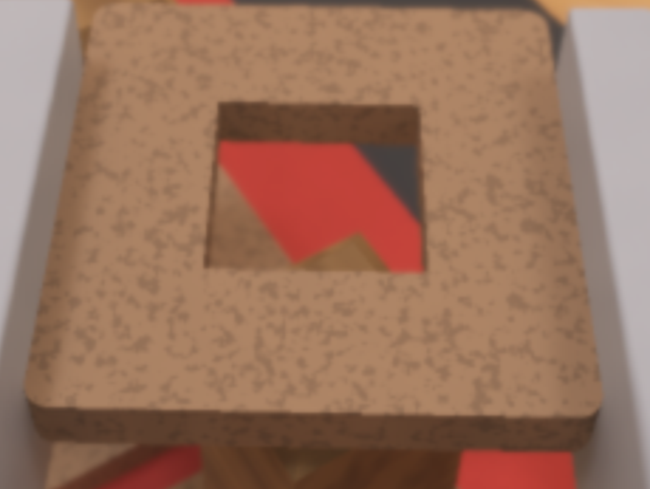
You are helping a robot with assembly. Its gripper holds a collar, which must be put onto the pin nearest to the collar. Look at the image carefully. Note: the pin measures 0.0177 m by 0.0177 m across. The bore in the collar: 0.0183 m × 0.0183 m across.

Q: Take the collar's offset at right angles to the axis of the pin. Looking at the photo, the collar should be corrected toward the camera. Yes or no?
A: Yes

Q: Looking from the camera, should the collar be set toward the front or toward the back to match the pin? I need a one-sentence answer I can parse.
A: It should be set toward the front.

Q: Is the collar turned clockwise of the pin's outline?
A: Yes.

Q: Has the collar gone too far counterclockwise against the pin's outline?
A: No

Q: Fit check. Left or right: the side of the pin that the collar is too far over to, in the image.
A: Left

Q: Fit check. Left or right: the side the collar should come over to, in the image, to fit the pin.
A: Right
